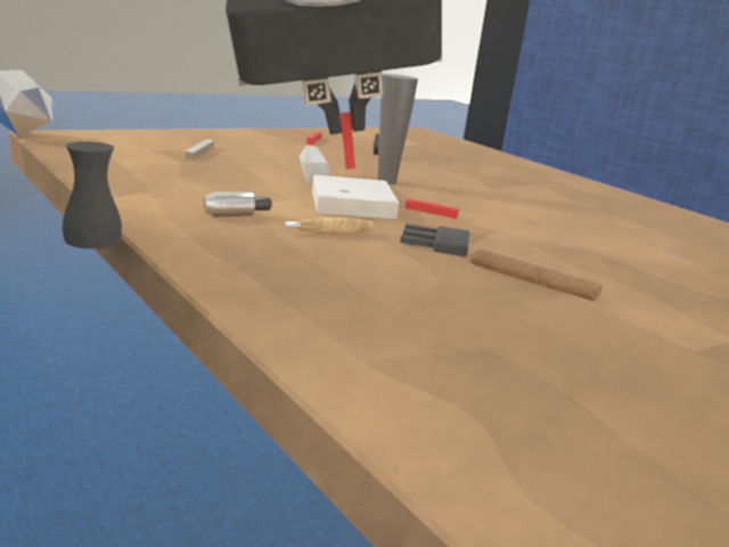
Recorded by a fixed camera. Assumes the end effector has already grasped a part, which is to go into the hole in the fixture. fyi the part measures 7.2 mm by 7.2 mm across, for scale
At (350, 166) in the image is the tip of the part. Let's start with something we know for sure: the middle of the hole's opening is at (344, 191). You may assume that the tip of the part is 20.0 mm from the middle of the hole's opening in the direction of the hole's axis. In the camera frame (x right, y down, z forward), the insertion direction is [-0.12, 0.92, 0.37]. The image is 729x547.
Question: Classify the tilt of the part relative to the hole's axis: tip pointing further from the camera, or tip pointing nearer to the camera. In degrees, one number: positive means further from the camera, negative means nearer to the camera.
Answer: +17
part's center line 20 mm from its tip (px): (347, 142)
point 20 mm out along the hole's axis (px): (347, 164)
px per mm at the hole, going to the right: 1.3
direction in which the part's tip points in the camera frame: [0.08, 0.78, 0.62]
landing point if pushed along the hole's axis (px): (347, 193)
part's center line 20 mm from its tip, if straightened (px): (353, 139)
